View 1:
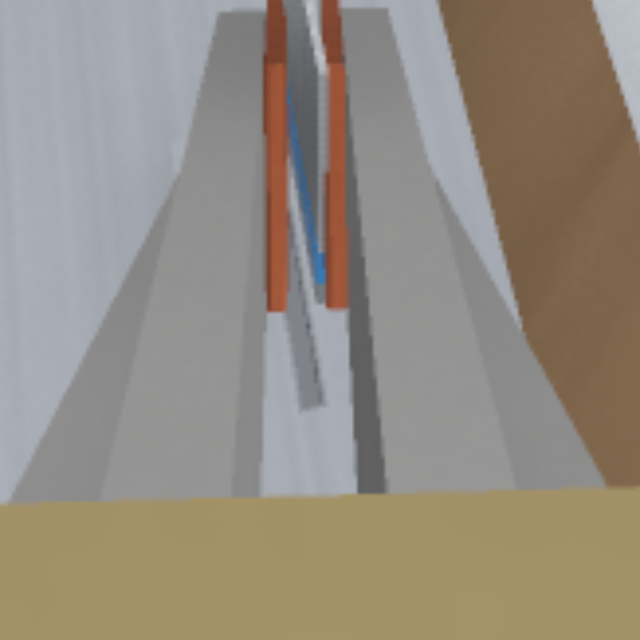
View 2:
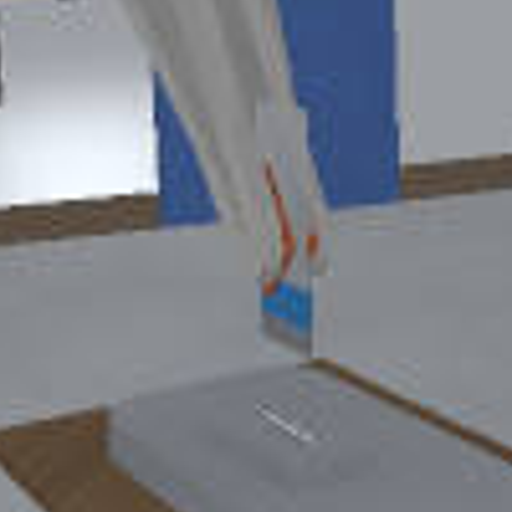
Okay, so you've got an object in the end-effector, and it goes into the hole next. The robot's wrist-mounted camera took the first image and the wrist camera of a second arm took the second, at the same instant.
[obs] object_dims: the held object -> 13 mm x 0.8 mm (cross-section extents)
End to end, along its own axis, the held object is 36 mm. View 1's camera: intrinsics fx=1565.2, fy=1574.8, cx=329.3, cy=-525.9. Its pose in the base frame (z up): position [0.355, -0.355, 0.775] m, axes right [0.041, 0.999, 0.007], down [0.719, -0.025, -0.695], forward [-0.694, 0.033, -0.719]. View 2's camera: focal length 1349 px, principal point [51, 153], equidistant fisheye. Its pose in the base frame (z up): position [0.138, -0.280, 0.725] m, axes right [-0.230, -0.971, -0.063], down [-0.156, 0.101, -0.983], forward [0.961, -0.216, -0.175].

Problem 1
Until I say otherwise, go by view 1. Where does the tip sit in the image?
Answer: [304, 204]
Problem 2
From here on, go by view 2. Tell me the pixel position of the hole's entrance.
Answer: [287, 430]
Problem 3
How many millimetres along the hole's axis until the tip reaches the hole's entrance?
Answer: 14.7 mm
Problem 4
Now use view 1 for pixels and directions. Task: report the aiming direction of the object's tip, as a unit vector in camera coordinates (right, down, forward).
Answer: [-0.01, 0.70, 0.72]
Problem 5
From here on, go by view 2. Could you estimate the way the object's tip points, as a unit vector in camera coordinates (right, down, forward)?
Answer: [0.06, 0.98, 0.18]
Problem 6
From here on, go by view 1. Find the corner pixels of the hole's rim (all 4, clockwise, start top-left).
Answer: [269, 212], [289, 208], [322, 402], [302, 406]
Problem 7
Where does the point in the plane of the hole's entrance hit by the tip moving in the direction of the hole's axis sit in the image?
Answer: [305, 273]
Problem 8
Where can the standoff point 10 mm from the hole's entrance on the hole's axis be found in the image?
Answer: [294, 259]
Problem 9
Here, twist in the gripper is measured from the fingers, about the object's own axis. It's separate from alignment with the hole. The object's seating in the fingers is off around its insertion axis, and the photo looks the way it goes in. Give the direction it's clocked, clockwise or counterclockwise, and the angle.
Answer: counterclockwise, 10°
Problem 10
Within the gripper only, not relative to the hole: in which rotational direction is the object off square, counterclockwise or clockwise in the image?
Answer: Counterclockwise
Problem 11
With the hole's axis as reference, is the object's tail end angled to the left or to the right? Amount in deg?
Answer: 0°
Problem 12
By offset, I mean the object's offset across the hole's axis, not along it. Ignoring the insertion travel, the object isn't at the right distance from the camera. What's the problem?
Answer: It's too far from the camera.
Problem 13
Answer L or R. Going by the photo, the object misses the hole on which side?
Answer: R
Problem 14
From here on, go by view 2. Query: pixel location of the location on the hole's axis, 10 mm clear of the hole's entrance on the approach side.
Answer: [286, 369]
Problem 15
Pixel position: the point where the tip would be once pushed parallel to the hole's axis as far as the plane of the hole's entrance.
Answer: [287, 435]
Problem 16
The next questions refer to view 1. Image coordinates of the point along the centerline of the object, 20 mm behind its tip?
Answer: [302, 83]
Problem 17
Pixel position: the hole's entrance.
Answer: [295, 303]
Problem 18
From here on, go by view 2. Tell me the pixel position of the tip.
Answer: [286, 345]
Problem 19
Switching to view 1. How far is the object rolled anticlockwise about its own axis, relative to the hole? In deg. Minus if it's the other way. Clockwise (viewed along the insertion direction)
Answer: 0
